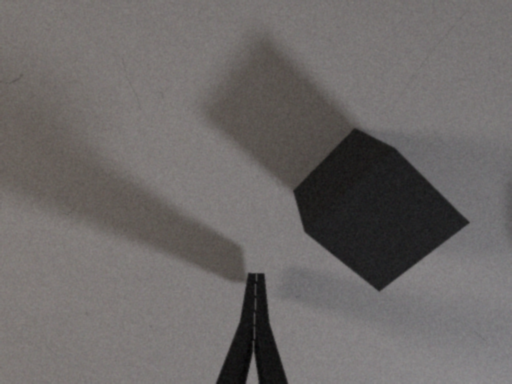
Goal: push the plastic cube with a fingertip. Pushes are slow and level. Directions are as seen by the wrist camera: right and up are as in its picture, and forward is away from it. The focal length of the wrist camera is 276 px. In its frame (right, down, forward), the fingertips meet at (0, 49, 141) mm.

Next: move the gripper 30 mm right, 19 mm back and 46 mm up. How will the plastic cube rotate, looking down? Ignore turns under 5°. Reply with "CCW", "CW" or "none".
CW

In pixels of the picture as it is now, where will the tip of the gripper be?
(323, 199)
